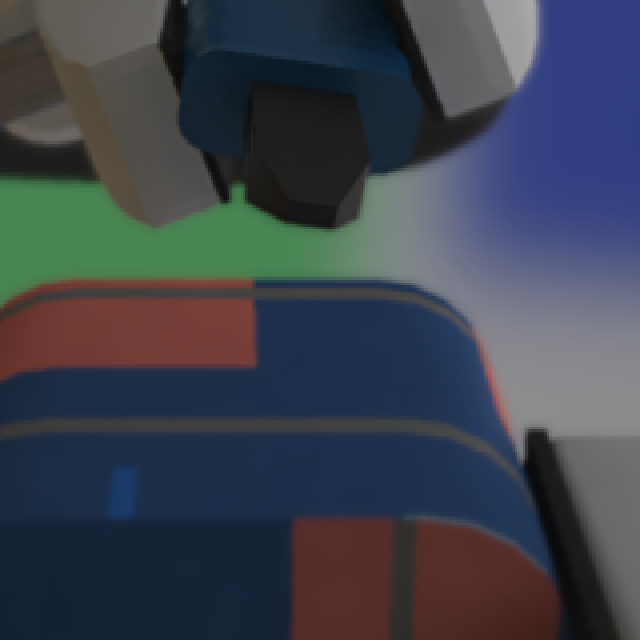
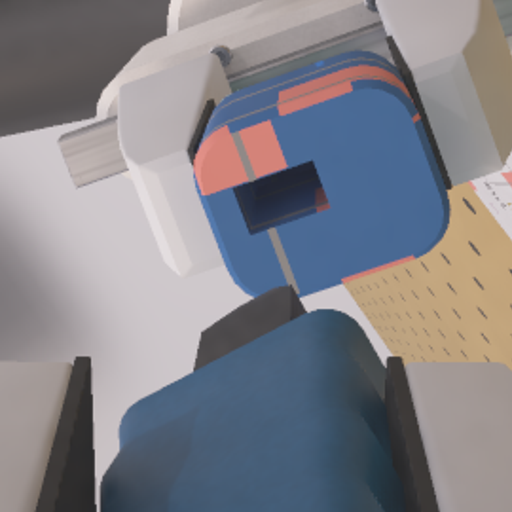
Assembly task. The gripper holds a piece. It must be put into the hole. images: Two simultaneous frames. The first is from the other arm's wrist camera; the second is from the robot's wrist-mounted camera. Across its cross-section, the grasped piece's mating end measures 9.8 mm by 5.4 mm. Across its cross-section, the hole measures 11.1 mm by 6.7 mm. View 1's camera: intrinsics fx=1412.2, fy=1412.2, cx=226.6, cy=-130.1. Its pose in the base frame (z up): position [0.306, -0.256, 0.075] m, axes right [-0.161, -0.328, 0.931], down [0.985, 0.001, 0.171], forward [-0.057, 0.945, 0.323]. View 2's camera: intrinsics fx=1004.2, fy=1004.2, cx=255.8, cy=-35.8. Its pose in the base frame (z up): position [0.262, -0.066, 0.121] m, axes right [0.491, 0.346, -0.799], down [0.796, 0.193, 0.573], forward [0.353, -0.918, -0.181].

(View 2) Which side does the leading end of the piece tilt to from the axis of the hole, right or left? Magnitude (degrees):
0°
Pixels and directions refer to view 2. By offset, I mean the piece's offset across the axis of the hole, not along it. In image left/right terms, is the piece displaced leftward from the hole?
Yes
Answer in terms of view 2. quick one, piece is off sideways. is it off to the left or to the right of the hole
to the left
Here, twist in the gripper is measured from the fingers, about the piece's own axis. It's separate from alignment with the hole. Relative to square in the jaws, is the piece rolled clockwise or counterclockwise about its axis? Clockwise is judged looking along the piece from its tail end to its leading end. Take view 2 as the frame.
Counterclockwise
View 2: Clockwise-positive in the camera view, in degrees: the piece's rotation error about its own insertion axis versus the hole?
-9°
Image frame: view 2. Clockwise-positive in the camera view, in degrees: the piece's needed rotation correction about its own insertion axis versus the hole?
9°
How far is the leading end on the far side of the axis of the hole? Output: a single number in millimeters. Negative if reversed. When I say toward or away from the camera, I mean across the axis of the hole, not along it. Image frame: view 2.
+1
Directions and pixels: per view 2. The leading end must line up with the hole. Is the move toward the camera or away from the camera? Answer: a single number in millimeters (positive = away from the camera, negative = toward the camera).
-1
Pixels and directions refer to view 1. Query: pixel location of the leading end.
(311,215)
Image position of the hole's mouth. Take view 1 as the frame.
(311,438)
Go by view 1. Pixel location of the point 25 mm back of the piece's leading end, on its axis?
(296,91)
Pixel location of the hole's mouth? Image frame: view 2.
(281,198)
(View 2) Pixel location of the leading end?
(262,305)
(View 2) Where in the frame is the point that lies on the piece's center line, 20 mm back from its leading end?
(253,412)
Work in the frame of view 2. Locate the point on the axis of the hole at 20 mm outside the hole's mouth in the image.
(277,257)
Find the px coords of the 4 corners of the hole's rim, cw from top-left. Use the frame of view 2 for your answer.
(232,188), (312,160), (330,207), (250,235)
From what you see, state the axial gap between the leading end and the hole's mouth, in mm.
29
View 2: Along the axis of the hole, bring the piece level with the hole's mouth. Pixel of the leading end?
(271,208)
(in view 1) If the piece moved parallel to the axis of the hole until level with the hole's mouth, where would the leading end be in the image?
(339,450)
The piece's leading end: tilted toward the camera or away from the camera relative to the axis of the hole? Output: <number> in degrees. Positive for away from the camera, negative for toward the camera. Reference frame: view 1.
0
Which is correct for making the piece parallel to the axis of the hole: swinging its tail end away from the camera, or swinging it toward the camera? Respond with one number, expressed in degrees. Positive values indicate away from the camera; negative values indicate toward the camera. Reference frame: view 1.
0
